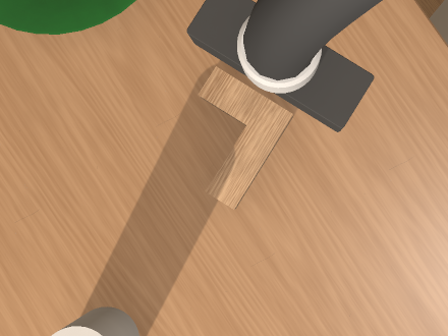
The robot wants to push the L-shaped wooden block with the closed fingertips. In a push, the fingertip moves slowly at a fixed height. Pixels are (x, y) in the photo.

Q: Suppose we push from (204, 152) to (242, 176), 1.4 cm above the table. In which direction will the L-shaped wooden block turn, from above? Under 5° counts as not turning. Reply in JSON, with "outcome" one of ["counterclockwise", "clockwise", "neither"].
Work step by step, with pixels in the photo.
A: In the photo, it goes mostly right.
The center of mass is at (244, 134).
The push's line passes below the center of mass.
Pushing right, below the center of mass, turns it counterclockwise.
Answer: {"outcome": "counterclockwise"}
